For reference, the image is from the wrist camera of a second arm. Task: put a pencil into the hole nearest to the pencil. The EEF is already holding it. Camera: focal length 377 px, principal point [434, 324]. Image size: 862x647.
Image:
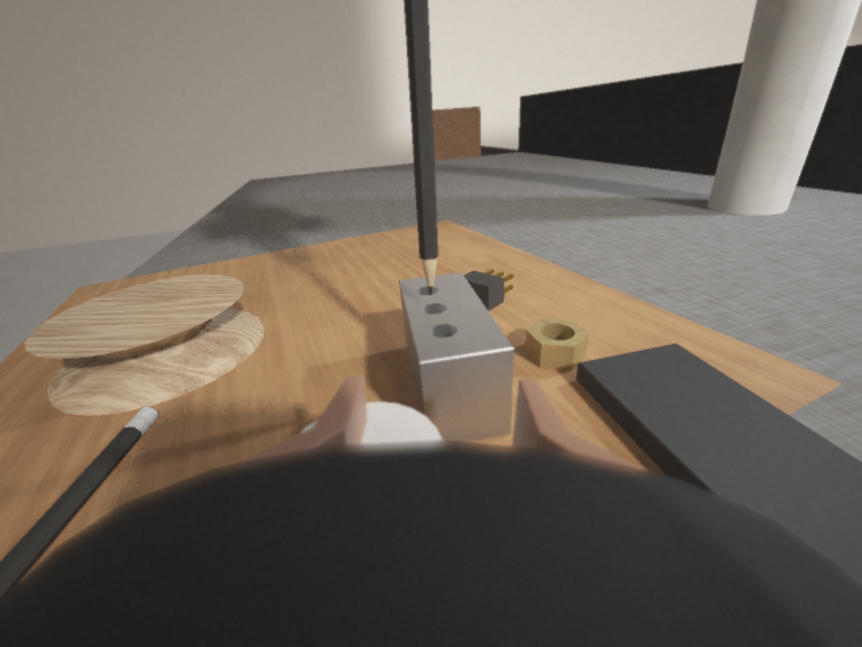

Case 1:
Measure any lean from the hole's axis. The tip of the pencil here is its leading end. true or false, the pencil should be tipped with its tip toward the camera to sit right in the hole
false
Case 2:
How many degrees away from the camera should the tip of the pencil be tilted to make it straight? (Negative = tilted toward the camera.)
3°
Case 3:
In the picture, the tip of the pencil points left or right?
left
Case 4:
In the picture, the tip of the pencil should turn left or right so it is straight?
right
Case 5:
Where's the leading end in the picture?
[430, 294]
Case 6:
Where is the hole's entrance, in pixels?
[434, 308]
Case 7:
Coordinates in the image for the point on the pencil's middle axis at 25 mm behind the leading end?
[427, 233]
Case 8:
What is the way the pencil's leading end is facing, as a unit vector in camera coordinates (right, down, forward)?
[0.04, 0.90, 0.43]
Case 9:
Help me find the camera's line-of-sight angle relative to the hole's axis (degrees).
64
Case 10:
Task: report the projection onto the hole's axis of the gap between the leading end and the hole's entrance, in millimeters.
6.3
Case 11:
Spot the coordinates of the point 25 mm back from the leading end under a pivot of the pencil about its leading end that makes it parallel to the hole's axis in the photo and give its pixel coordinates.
[426, 234]
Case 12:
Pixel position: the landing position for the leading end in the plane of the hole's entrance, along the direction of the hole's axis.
[432, 308]
